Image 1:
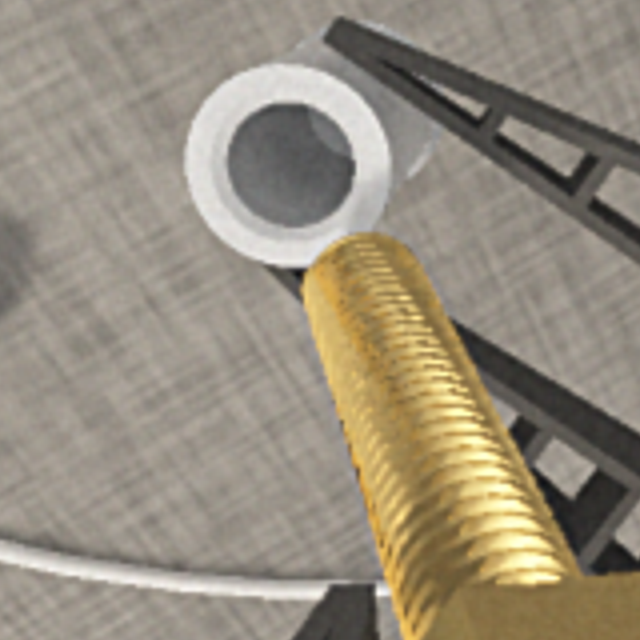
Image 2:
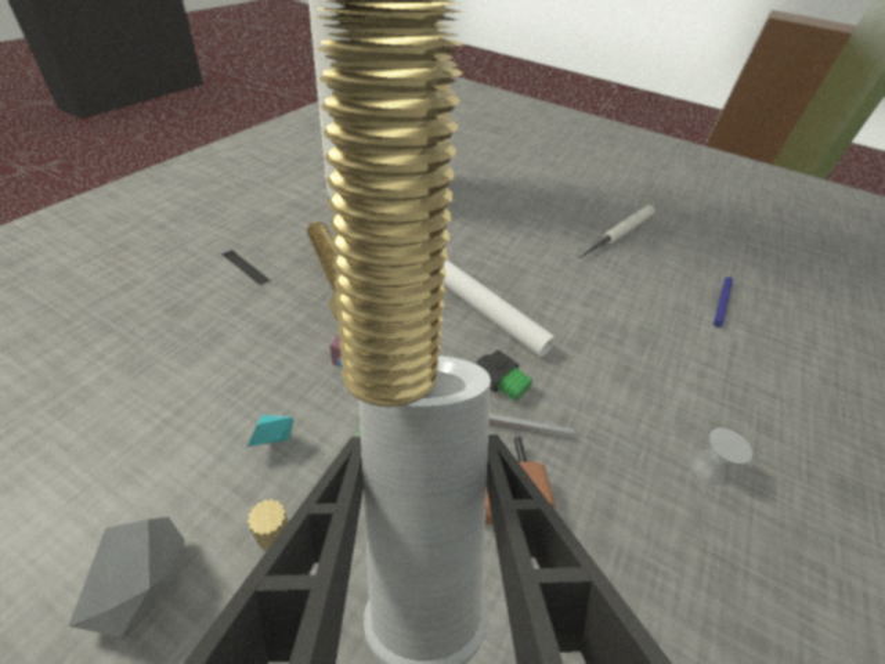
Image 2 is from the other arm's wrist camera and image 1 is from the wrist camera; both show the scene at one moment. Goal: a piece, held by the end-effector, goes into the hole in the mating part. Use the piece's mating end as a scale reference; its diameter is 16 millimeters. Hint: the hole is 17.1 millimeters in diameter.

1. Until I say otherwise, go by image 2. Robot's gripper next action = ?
Tilt the piece's rear end 2 degrees left and 19 degrees farther from the camera, pivoting on its tip. Move the piece 6.2 mm right and 16.6 mm farther from the camera. Then guide it straight in.
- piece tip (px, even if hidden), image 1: (364, 286)
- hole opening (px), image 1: (288, 167)
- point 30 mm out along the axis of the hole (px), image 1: (232, 214)
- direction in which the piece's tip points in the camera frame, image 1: [-0.31, -0.38, 0.87]
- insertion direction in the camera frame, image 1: [-0.02, -0.25, 0.97]
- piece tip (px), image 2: (390, 376)
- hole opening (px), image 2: (424, 377)
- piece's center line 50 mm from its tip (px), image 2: (391, 13)
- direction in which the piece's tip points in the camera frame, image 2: [-0.06, 0.82, 0.58]
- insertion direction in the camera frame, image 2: [0.00, 0.96, 0.29]
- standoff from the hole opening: 7.1 mm
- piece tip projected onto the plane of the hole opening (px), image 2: (391, 414)
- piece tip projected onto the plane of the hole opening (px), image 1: (372, 272)

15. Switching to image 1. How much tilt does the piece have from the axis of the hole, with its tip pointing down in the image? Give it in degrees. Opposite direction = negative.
-9

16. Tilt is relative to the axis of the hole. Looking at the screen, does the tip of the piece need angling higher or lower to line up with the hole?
Lower
